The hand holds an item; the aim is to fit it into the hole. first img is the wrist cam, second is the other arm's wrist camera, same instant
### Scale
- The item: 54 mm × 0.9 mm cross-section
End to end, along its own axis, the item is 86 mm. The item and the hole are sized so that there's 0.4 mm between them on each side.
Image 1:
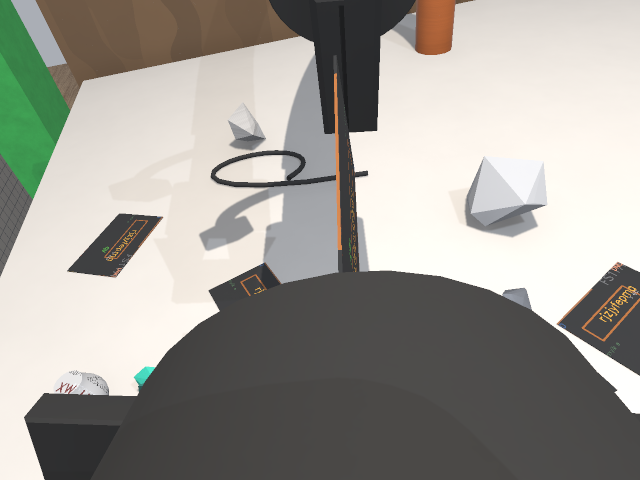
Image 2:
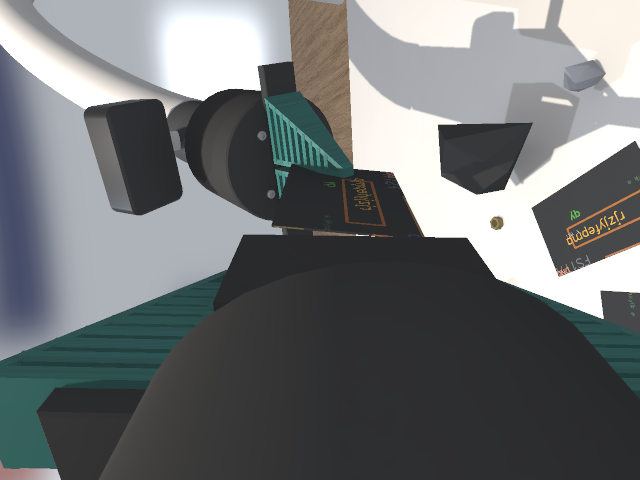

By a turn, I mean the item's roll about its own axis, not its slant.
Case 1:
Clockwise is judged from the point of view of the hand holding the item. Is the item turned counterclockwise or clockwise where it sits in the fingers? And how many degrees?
counterclockwise, 10 degrees
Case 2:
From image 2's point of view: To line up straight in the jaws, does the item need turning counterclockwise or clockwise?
counterclockwise
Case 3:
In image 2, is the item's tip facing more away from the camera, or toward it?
toward
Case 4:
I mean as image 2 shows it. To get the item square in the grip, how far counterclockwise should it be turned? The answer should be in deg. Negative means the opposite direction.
10
